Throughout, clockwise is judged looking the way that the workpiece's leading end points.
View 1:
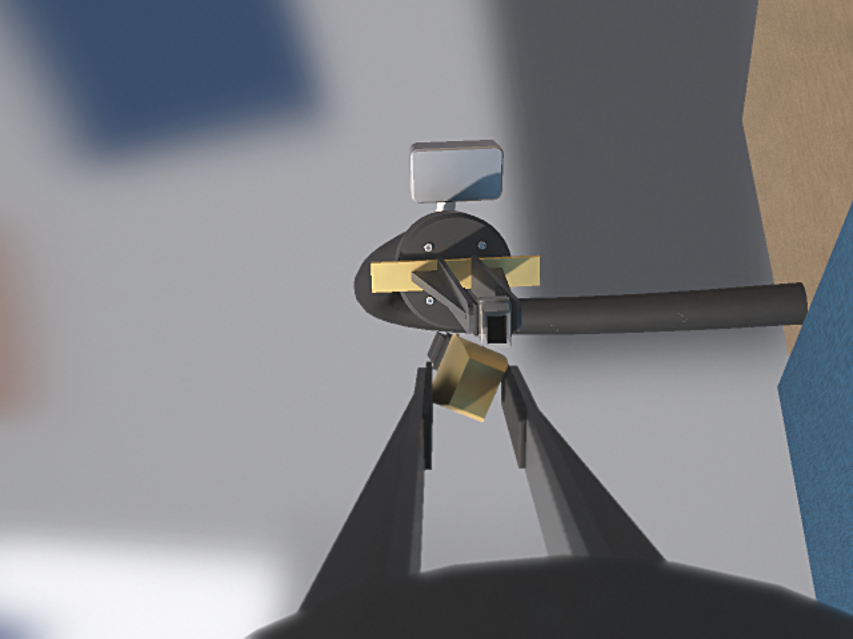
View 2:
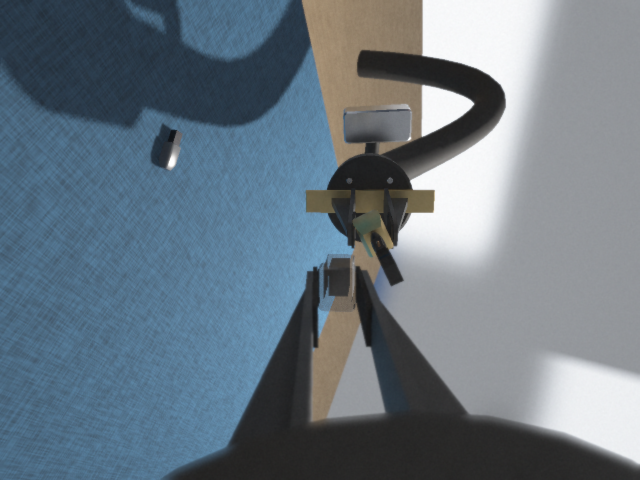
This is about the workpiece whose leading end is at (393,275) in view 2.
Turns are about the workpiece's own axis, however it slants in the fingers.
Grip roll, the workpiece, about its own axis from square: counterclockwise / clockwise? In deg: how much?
25 deg clockwise
